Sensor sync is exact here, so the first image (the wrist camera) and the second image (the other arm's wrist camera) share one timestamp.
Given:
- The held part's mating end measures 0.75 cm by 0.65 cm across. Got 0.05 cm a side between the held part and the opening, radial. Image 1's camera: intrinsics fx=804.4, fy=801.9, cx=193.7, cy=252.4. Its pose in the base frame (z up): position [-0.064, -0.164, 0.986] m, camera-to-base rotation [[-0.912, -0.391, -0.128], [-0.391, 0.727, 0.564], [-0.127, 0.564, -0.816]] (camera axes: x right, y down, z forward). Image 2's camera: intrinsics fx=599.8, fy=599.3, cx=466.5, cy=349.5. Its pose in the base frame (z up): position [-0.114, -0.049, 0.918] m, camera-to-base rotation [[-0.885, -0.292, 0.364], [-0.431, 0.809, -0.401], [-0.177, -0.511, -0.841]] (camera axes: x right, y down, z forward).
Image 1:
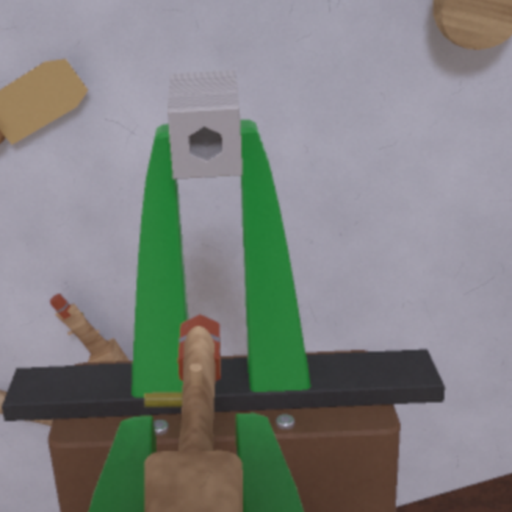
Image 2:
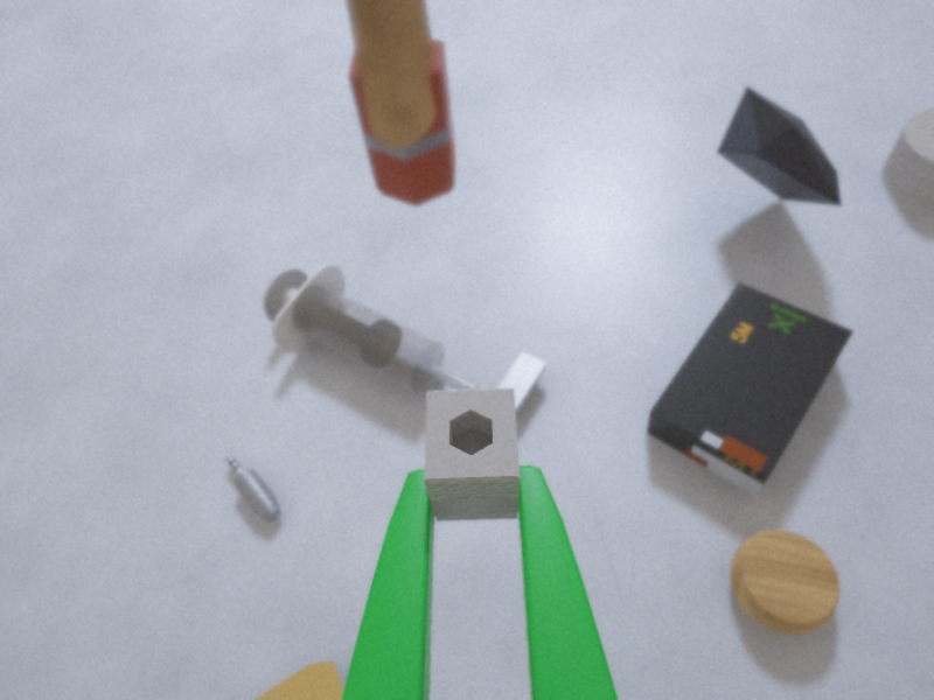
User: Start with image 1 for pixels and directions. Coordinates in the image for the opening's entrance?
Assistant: [205, 144]
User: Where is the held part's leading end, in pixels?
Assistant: [200, 330]
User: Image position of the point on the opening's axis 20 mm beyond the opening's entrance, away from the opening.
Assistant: [206, 186]
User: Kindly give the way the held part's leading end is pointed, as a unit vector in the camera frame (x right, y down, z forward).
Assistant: [0.03, -0.50, 0.87]
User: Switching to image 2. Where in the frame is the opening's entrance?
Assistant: [470, 432]
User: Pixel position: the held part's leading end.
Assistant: [418, 181]
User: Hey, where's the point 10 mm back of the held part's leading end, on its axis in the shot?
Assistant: [398, 67]
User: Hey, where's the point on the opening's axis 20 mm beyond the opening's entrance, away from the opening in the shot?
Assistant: [464, 375]
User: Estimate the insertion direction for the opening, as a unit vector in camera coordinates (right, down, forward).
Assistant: [0.05, 0.53, 0.84]
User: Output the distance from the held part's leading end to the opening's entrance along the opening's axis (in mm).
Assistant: 61.4 mm
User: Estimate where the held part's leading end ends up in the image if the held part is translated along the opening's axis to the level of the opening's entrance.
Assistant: [462, 458]
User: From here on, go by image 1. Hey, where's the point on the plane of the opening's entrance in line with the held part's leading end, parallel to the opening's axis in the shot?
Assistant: [199, 163]
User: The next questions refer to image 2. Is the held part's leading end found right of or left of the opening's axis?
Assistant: left
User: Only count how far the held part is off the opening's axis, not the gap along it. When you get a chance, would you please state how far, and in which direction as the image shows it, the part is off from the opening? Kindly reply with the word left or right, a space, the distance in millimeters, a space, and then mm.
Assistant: left 2.1 mm
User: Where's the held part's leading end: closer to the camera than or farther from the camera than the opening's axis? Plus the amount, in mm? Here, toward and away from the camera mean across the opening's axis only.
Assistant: closer, 4.6 mm
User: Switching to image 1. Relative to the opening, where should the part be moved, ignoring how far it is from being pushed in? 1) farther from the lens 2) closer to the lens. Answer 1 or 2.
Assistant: 2
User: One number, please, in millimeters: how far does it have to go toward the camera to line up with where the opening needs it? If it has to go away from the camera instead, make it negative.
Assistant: +4.9 mm
